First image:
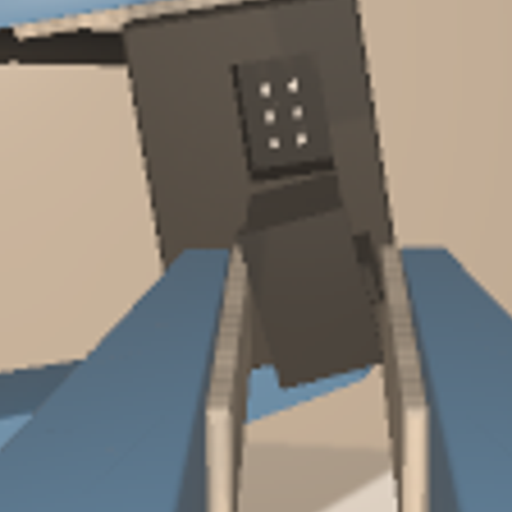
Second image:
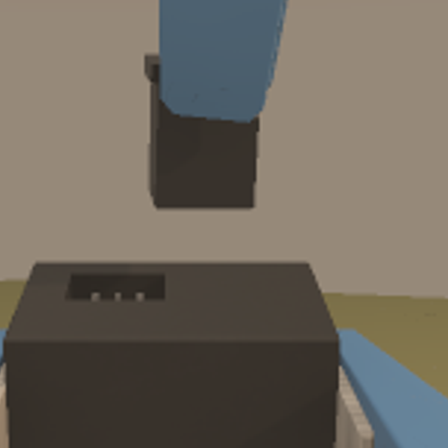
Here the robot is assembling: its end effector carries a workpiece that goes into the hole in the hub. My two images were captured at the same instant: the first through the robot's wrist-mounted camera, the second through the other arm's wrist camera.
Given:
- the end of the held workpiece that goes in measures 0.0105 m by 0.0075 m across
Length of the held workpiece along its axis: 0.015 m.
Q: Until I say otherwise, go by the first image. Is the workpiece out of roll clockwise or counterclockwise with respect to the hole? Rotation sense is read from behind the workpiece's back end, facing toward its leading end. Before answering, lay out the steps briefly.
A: Across its leading end, its midline runs from (266, 253) to (353, 230)
Matched to the hole, that would run from (265, 249) to (354, 235)
So it's rolled about 6° counterclockwise
Answer: counterclockwise

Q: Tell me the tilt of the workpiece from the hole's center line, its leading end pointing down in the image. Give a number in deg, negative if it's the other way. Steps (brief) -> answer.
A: Leading end at (310, 242)
10 mm back along its center line: (310, 278)
If it were straight, that would be at (307, 274)
The difference has a component of 3.5 px down in the image
At about 12.83 px/mm, that's 3.5 / 12.83 = 0.3 mm
Its back end leans asin(0.3 / 10) = 2° that way, so its leading end points up in the image
Answer: -2

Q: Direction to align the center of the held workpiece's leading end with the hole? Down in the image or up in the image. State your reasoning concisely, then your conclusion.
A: Leading end at (310, 242), hole at (283, 117)
Gap along the axis ≈ 9.6 mm
Pushed straight in, it lands at (311, 215)
Its miss has a component of 97.2 px down in the image
Scale that way ≈ 11.06 px/mm
Offset = 97.2 / 11.06 = 8.8 mm
Answer: up

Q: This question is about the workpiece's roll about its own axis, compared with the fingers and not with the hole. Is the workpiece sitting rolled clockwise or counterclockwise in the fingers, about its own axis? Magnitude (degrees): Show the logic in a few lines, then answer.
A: Across its leading end, its midline runs from (266, 253) to (353, 230)
Square in the fingers, that would run from (265, 242) to (355, 241)
So it's rolled about 15° counterclockwise
Answer: counterclockwise, 15 deg
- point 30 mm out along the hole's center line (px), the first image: (267, 190)
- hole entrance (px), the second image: (116, 286)
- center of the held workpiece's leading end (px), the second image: (199, 200)
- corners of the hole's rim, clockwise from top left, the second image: (71, 274), (165, 274), (165, 300), (63, 300)
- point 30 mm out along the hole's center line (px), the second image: (111, 11)
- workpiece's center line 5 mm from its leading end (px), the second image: (201, 156)
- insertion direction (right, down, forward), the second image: [0.00, 0.96, 0.29]
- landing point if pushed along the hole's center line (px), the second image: (198, 282)
